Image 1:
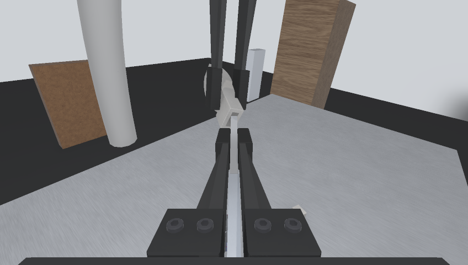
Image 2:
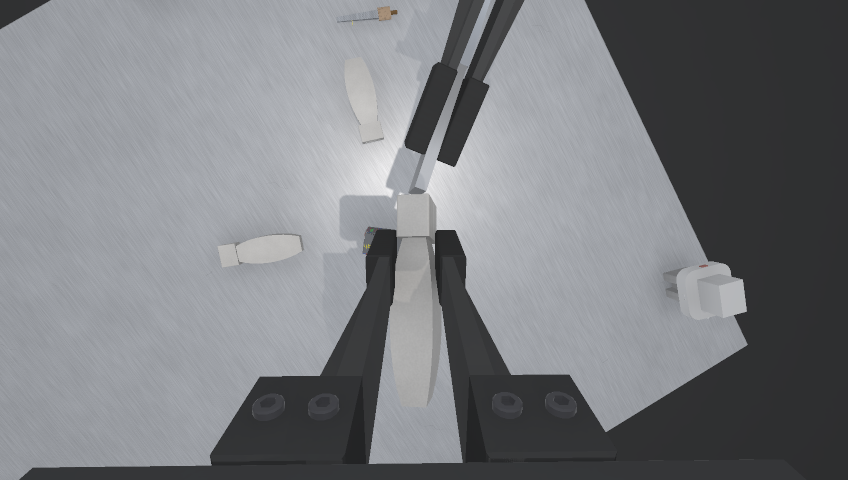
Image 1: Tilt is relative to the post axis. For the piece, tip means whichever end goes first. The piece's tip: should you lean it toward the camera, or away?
toward

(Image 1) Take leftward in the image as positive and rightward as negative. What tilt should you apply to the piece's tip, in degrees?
17°

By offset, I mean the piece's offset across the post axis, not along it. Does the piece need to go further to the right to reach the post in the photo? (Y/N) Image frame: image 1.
Y

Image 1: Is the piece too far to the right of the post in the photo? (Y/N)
N

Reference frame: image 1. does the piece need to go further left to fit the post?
no
